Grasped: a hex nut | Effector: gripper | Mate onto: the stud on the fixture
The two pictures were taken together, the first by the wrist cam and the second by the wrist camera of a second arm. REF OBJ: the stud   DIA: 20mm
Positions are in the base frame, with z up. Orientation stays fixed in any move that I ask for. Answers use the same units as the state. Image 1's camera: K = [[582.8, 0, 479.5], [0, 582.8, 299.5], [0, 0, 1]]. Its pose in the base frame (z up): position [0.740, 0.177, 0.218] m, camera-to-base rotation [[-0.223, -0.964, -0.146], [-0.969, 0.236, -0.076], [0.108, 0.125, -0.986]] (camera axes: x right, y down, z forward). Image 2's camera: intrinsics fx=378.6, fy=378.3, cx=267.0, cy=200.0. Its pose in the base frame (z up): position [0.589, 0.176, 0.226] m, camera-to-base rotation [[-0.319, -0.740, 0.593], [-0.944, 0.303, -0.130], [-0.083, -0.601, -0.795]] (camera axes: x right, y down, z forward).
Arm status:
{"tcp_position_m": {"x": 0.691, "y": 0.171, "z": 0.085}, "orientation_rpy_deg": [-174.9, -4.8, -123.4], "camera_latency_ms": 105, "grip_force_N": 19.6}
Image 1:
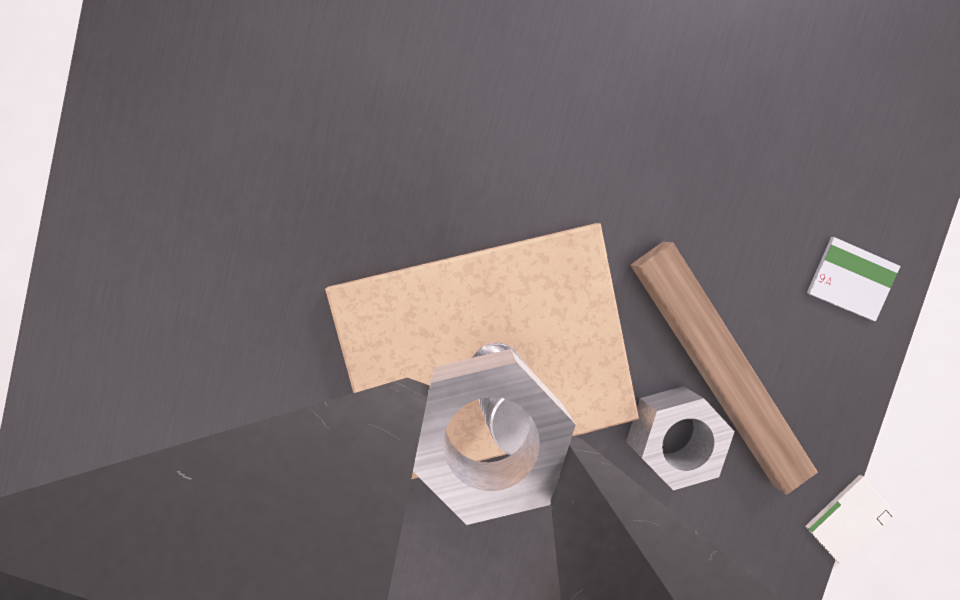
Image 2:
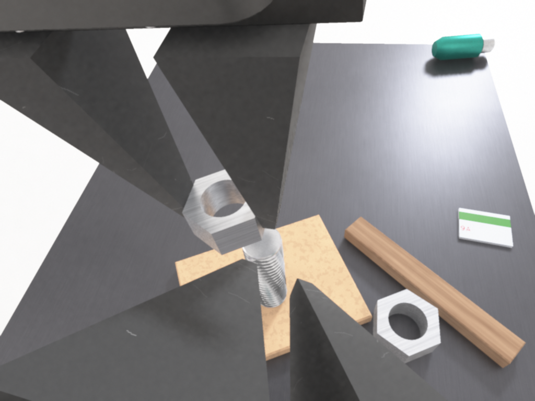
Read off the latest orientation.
[-174.9, -4.8, -123.4]
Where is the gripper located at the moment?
{"x": 0.691, "y": 0.171, "z": 0.085}
